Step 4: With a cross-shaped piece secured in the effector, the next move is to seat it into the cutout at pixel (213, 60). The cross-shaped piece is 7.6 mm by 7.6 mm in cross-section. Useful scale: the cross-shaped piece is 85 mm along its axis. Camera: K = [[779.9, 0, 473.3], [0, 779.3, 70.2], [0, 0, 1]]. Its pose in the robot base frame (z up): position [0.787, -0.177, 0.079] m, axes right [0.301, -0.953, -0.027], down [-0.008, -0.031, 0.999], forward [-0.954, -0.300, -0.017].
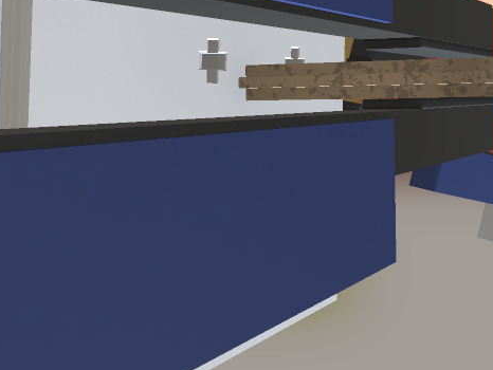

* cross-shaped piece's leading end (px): (247, 83)
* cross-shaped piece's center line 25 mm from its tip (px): (353, 80)
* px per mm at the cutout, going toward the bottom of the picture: 5.0
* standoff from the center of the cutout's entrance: 1.3 mm
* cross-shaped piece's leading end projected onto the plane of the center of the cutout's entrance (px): (242, 82)
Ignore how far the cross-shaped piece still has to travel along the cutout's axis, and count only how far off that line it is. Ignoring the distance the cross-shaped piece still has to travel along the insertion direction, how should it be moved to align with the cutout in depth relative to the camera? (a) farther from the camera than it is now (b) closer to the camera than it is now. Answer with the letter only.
b
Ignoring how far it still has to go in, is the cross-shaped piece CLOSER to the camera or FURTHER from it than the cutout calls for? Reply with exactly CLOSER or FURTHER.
FURTHER
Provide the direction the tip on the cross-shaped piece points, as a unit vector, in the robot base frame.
[-0.57, 0.82, 0.05]
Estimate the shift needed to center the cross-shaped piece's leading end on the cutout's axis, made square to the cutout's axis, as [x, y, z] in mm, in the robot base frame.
[8.6, 6.0, -4.3]
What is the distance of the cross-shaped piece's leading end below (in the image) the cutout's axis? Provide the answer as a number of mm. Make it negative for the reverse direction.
4.4
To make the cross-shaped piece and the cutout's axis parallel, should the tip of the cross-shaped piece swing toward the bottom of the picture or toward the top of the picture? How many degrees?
up, 3°
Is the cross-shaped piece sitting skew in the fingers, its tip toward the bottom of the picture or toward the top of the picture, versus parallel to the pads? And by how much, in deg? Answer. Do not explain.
0°
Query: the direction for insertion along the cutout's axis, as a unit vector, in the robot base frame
[-0.57, 0.82, 0.00]
